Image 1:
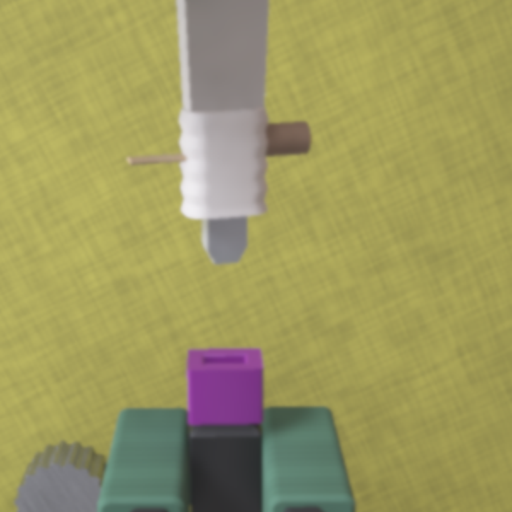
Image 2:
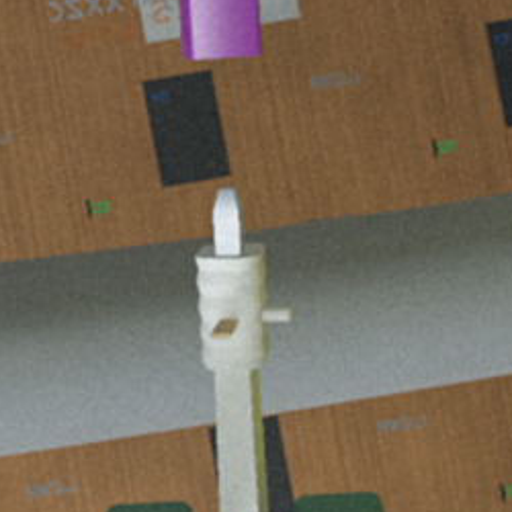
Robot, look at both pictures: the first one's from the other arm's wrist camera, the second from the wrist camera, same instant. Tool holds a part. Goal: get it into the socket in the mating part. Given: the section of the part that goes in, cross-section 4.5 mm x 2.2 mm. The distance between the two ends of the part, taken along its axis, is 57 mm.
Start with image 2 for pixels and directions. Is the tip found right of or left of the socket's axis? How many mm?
0.0 mm

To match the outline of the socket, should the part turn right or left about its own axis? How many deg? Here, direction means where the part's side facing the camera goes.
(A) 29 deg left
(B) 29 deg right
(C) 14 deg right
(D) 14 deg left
C

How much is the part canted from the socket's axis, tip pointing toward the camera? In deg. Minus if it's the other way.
0

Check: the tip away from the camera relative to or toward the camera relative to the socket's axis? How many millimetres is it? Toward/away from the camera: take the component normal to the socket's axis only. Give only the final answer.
Away, 0.1 mm
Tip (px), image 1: [225, 261]
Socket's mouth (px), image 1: [224, 358]
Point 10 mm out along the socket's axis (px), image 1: [224, 275]
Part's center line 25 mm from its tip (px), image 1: [222, 22]
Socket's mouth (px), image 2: [220, 56]
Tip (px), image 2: [227, 187]
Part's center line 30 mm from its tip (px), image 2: [243, 485]
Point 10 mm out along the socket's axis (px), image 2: [226, 170]
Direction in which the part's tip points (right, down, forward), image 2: [-0.05, -0.92, -0.38]
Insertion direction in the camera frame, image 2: [-0.05, -0.92, -0.38]
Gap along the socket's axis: 11.6 mm
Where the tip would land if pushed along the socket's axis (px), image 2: [220, 56]
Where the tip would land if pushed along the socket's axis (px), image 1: [225, 358]
